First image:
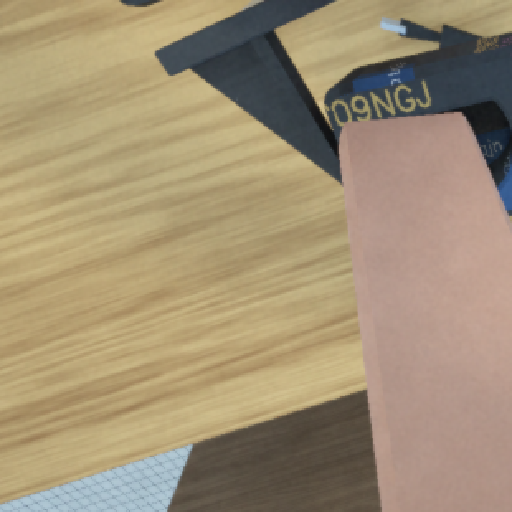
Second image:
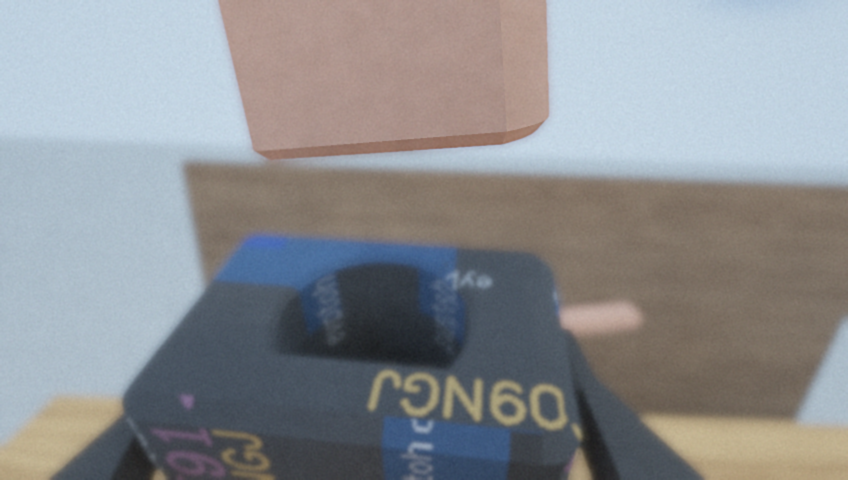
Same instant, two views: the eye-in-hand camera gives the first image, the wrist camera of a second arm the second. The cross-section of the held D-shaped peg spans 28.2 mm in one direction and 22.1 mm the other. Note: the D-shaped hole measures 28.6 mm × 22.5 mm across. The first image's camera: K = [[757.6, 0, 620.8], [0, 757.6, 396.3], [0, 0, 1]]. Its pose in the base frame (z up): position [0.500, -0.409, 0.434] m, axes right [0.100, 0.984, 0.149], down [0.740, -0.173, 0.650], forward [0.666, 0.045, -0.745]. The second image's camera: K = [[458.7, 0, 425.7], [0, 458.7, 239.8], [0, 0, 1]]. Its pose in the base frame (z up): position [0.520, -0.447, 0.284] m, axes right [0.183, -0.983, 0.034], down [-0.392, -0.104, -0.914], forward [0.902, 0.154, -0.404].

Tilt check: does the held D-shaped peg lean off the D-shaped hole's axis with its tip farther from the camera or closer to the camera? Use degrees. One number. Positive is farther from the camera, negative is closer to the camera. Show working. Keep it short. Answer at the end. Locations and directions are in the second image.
If it were straight, the held D-shaped peg would be seen about 68° from end-on
It's seen about 83° from end-on
Its rear end leans 83 - 68 = 15° farther from the camera, so its tip points closer to the camera
Final answer: -15
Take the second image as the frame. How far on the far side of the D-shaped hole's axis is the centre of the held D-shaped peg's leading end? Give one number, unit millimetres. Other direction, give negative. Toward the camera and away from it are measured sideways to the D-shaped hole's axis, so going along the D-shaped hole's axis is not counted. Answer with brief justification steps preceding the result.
The second image: tip at (403, 141), D-shaped hole at (373, 314)
The first image: tip at (409, 152), D-shaped hole at (456, 145)
Let g be the gap along the axis, d the offset away from the second image's camera, and s the offset to the right in the second image
s ≈ 4.9 mm
In the second image it looks 16.4 mm out along the axis: 0.73 g + 0.68 d - 0.03 s = 16.4
In the first image it looks -9.0 mm across the axis (right is positive): 0.69 d - 0.73 s = -9.0
Solving: g = 30.0 mm, d = -7.9 mm
Final answer: -7.9
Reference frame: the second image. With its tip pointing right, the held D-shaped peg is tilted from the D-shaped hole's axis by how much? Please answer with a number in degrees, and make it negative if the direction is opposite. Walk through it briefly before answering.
Tip at (403, 141)
10 mm back along its center line: (389, 31)
If it were straight, that would be at (399, 32)
The difference has a component of 8.6 px left
At about 11.26 px/mm, that's 8.6 / 11.26 = 0.8 mm
Its rear end leans asin(0.8 / 10) = 5° that way, so its tip points right
Final answer: +5
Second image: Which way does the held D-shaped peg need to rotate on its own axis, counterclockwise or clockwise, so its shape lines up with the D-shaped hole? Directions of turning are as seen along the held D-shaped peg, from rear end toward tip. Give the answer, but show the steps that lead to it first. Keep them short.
Across its tip, its midline runs from (293, 150) to (536, 131)
Matched to the D-shaped hole, that would run from (282, 154) to (536, 128)
So it's rolled about 10° clockwise
Final answer: Counterclockwise
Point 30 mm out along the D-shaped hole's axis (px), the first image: (449, 175)
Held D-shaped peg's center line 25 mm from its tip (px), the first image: (424, 209)
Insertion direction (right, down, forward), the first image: [-0.14, -0.50, 0.85]
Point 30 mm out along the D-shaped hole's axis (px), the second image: (354, 116)
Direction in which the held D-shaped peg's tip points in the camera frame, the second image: [0.11, 0.94, 0.33]
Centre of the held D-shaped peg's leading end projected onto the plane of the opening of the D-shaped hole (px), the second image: (411, 351)
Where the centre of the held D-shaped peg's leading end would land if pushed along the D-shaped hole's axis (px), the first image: (422, 124)
